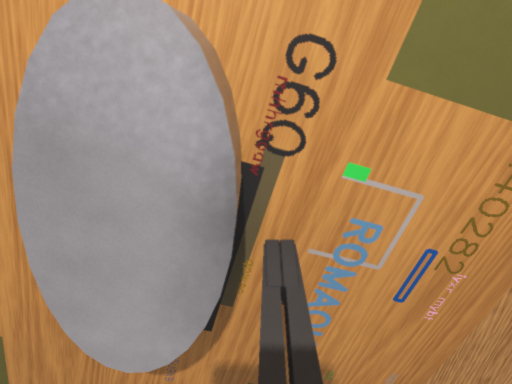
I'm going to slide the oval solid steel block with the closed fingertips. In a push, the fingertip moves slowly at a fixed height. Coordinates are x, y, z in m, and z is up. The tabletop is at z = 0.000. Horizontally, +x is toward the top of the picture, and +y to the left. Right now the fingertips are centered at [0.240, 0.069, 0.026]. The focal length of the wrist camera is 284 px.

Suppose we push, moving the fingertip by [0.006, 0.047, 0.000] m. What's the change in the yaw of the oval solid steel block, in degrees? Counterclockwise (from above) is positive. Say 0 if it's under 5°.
0

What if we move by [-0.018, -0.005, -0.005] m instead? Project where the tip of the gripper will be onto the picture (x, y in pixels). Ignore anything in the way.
[286, 274]
